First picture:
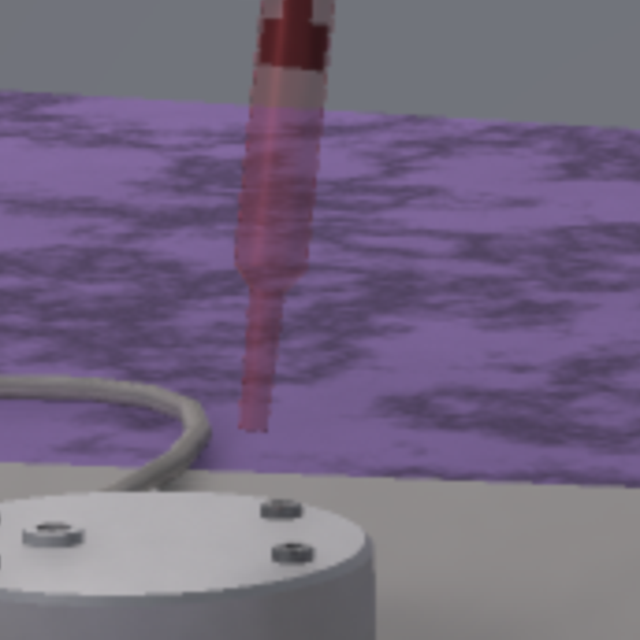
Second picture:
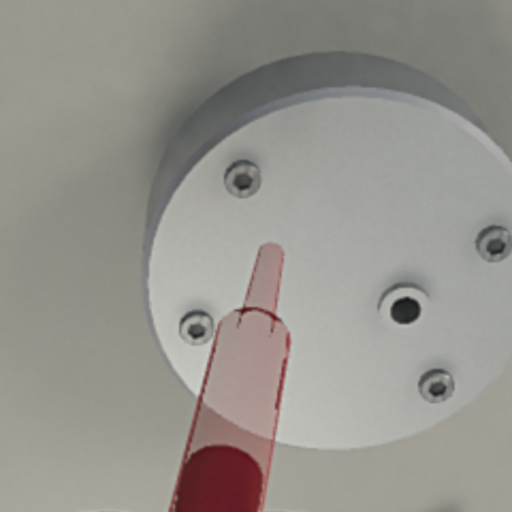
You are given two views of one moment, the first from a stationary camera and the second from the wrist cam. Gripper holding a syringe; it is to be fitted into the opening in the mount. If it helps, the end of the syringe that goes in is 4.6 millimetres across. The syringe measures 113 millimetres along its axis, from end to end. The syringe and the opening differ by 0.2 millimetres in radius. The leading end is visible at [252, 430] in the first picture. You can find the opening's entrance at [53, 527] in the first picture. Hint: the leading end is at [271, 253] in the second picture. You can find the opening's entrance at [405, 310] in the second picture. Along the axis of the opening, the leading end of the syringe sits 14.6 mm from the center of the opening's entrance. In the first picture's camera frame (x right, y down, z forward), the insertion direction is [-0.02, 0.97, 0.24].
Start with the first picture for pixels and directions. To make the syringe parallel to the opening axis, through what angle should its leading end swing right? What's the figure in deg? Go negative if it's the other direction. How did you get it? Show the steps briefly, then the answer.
Leading end at [252, 430]
50 mm back along its center line: [293, 48]
If it were straight, that would be at [246, 48]
The difference has a component of 48.6 px right
At about 7.85 px/mm, that's 48.6 / 7.85 = 6.2 mm
Its tail end leans asin(6.2 / 50) = 7° that way, so its leading end points left
Final answer: 7
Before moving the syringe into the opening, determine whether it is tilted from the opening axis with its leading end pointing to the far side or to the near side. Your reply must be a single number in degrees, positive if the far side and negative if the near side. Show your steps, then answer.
If it were straight, the syringe would be seen about 78° from end-on
It's seen about 87° from end-on
Its tail end leans 87 - 78 = 9° to the far side, so its leading end points to the near side
Final answer: -9
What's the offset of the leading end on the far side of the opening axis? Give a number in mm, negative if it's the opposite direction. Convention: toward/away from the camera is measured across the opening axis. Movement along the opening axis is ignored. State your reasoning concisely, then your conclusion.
The first picture: leading end at [252, 430], opening at [53, 527]
The second picture: leading end at [271, 253], opening at [405, 310]
Let g be the gap along the axis, d the offset away from the first picture's camera, and s the offset to the right in the first picture
s ≈ 26.1 mm
In the first picture it looks 12.1 mm out along the axis: 0.97 g + 0.22 d = 12.1
In the second picture it looks -14.7 mm across the axis (right is positive): -0.62 d - 0.78 s = -14.7
Solving: g = 14.5 mm, d = -9.1 mm
Final answer: -9.1
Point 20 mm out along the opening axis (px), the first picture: [49, 379]
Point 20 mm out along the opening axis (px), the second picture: [428, 374]
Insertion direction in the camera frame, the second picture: [0.00, -0.41, 0.91]
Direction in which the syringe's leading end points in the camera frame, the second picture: [0.16, -0.50, 0.85]
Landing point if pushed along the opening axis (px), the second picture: [265, 214]
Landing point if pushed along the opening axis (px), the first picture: [254, 539]
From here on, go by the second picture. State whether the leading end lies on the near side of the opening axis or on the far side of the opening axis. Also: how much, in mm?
21.9 mm to the near side
